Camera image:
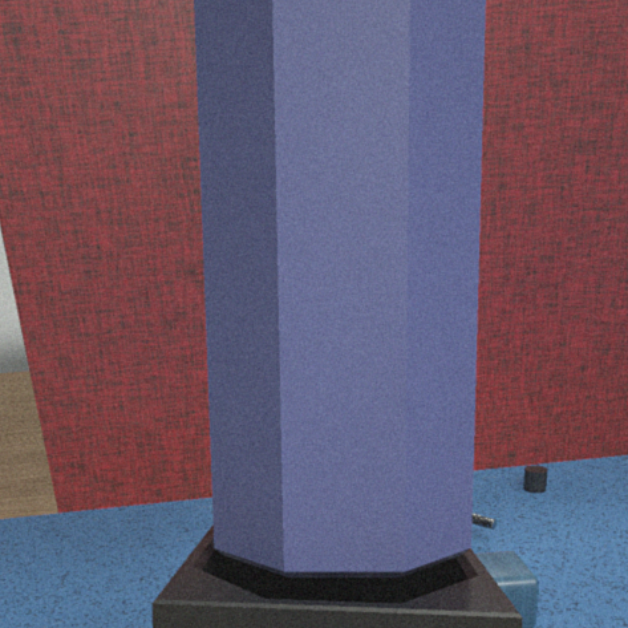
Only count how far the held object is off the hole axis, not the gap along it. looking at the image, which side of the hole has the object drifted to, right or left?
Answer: right

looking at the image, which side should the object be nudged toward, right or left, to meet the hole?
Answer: left

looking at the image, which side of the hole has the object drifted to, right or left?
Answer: right

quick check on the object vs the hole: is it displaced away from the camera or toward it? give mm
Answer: away from the camera, 3.3 mm

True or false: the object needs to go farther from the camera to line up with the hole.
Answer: False

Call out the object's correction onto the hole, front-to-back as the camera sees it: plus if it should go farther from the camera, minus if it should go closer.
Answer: -3.3 mm
